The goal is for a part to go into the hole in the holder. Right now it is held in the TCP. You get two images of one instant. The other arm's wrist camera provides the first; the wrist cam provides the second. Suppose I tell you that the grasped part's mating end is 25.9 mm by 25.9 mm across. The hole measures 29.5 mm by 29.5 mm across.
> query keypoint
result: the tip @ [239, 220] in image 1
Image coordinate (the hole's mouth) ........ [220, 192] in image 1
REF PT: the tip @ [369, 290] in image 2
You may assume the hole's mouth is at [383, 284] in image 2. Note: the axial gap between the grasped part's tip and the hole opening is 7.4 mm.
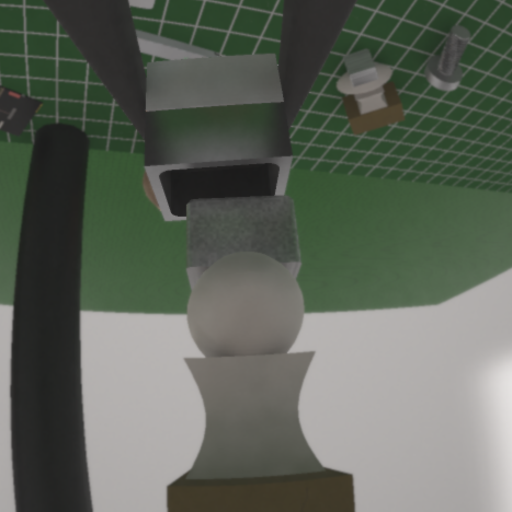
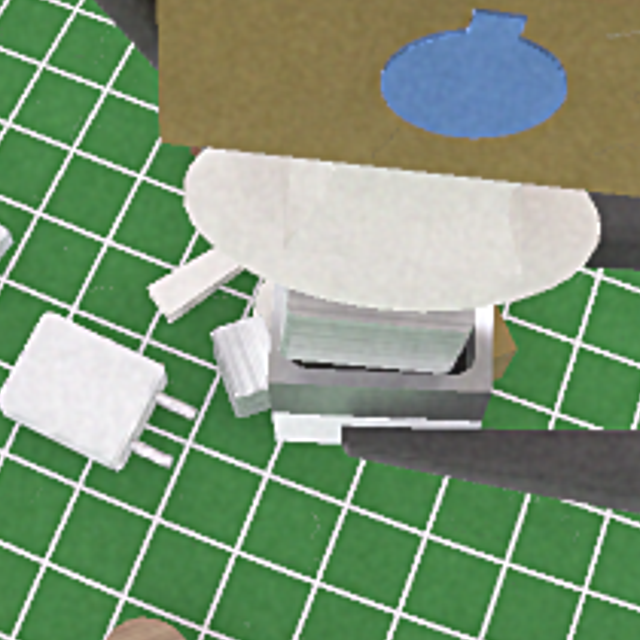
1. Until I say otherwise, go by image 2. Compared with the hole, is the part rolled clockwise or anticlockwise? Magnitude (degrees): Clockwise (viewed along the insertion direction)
1° clockwise
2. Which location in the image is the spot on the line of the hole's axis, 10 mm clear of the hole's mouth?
[385, 258]
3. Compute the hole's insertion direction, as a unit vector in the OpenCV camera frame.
[-0.11, 0.47, 0.88]
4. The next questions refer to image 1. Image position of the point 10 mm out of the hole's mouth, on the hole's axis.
[223, 227]
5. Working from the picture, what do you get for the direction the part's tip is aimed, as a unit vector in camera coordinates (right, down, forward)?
[-0.03, -0.85, 0.53]
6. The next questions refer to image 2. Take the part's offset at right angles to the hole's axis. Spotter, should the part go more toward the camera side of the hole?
No
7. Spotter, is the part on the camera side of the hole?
Yes
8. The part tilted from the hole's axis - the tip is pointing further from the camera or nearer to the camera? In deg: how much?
2° nearer
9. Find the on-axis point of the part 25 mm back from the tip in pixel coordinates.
[393, 215]
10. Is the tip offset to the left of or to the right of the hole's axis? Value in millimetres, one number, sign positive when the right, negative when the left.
-2.1
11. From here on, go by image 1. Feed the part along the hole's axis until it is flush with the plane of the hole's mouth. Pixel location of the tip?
[237, 195]
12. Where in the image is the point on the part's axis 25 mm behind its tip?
[244, 312]
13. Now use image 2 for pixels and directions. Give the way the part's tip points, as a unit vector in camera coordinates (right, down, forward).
[-0.21, 0.48, 0.85]
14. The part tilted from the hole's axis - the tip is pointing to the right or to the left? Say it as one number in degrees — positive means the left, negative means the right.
+6
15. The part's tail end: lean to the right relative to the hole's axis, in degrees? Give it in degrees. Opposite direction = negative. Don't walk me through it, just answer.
+6
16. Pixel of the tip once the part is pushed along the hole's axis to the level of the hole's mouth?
[368, 308]
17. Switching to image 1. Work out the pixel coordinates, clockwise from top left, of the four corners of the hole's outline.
[157, 170], [280, 162], [272, 210], [172, 217]
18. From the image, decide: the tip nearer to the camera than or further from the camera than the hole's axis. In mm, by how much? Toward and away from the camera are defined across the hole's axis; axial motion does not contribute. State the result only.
2.3 mm further
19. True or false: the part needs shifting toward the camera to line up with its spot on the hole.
True
